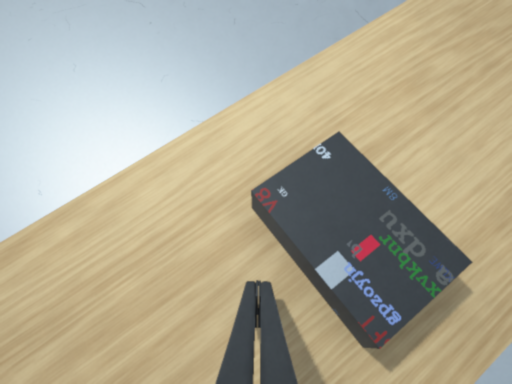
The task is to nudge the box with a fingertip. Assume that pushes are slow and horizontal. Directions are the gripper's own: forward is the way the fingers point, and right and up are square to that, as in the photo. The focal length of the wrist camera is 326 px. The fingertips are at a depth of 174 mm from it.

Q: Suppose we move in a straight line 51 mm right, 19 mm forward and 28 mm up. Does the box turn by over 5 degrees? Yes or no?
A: No
